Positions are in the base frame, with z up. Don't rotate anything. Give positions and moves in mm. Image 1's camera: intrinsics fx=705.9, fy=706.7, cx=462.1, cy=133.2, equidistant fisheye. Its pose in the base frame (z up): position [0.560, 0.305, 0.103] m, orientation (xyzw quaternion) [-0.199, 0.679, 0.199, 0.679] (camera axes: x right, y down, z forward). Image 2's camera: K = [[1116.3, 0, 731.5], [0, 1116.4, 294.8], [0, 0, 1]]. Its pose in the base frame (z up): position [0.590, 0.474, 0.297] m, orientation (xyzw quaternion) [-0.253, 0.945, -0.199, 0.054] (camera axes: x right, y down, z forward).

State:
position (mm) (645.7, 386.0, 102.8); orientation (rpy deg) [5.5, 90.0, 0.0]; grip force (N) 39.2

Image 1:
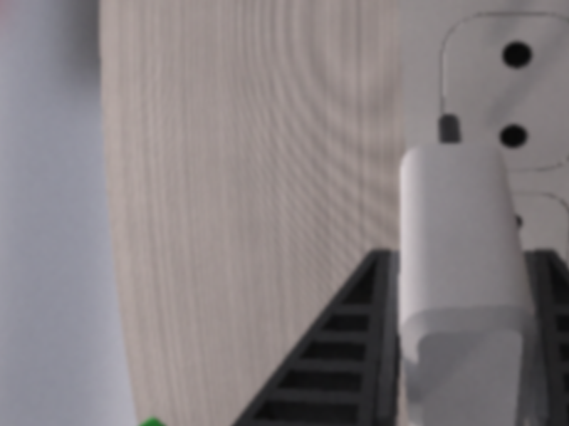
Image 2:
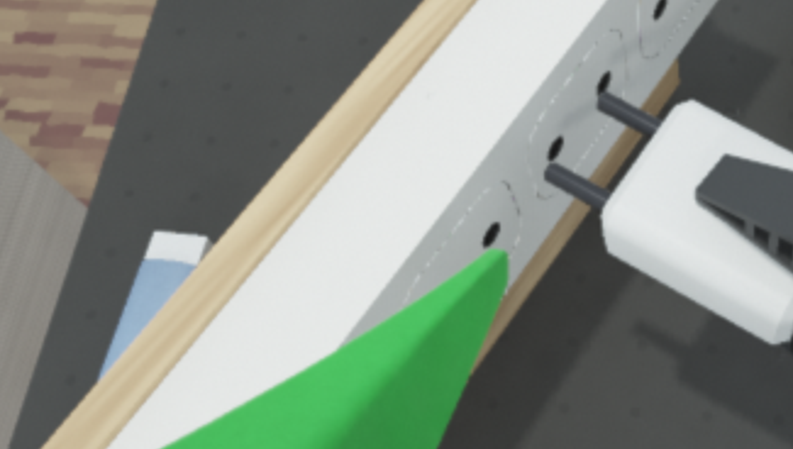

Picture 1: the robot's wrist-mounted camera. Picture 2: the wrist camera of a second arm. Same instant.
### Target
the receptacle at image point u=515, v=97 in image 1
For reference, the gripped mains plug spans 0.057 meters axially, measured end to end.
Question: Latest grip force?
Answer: 39.2 N

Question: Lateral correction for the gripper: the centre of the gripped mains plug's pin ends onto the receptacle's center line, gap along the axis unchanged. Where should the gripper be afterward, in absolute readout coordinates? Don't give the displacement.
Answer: (645.7, 375.4, 89.4)
